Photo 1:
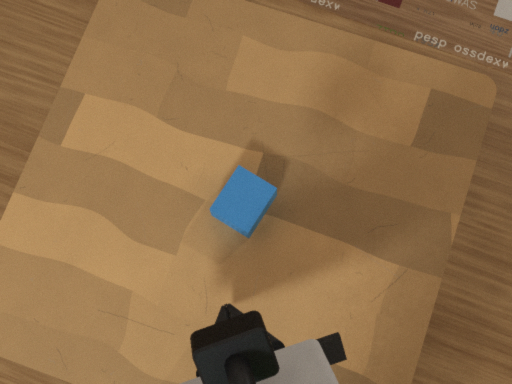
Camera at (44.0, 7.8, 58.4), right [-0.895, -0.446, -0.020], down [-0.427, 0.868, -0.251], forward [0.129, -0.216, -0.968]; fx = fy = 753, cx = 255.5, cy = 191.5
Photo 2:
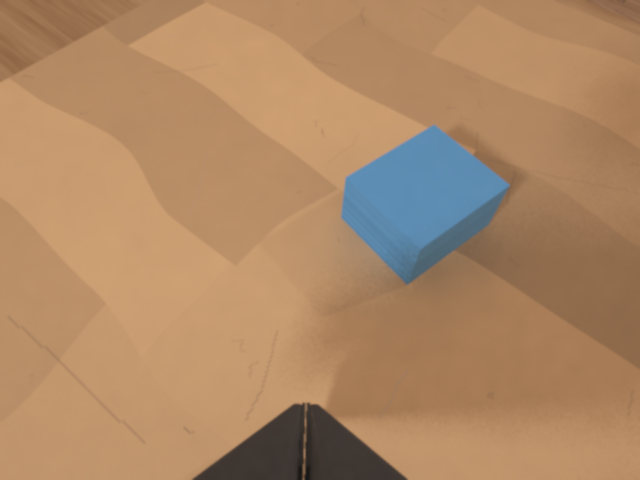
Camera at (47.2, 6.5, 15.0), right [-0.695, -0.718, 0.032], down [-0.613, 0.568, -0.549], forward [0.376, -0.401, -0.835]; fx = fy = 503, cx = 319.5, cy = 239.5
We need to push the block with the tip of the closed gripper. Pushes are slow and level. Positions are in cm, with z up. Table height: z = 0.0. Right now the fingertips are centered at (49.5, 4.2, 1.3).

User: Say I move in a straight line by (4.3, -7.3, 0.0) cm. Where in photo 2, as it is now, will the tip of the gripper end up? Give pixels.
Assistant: (371, 184)

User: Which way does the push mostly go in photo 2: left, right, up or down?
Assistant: up

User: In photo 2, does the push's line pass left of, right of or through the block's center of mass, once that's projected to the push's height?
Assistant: Left of it

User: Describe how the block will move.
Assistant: It slides, and turns clockwise by about 30° (seen from above).

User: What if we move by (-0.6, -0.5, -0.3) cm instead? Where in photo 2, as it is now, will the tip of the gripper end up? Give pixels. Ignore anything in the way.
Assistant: (333, 431)

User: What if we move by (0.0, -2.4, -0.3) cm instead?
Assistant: (367, 365)
